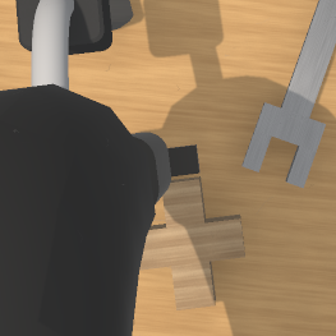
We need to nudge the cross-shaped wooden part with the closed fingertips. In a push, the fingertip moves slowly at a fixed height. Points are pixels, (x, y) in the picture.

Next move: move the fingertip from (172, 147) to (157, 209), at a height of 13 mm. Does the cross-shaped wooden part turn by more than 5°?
Yes.
